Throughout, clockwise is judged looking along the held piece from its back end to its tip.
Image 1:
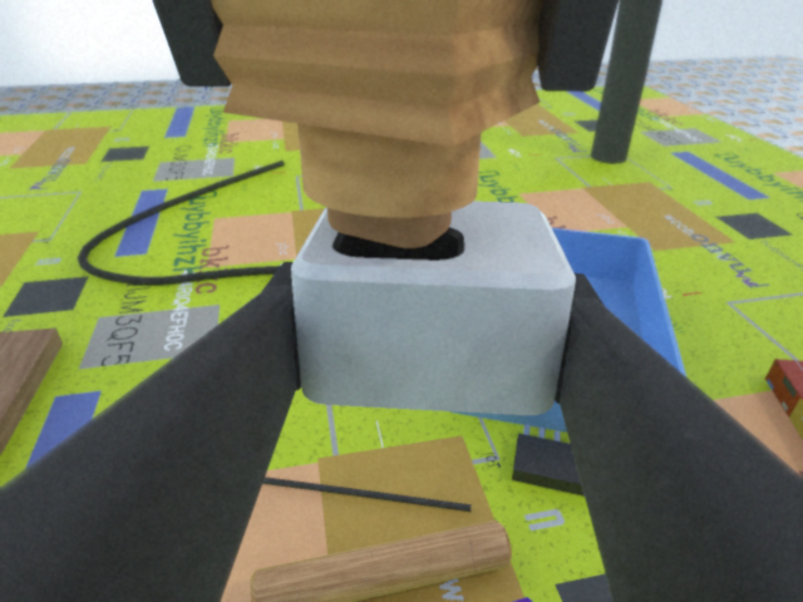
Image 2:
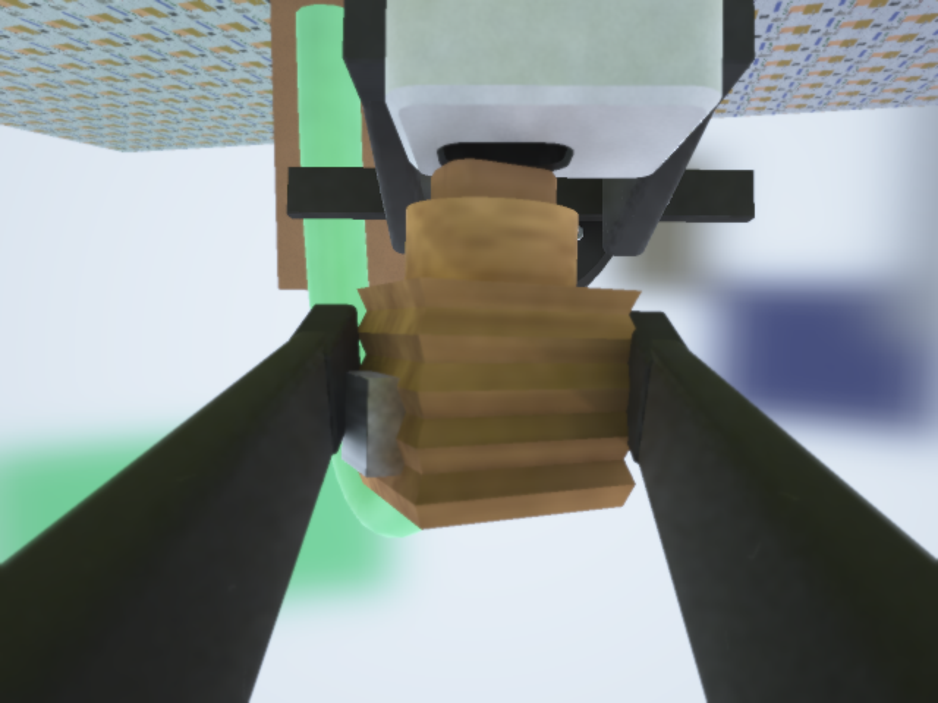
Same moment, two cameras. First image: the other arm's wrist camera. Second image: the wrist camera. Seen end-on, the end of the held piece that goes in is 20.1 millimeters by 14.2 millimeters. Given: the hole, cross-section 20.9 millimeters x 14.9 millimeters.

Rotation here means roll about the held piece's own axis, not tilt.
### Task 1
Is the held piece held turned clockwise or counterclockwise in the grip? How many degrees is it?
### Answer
Clockwise, 27°
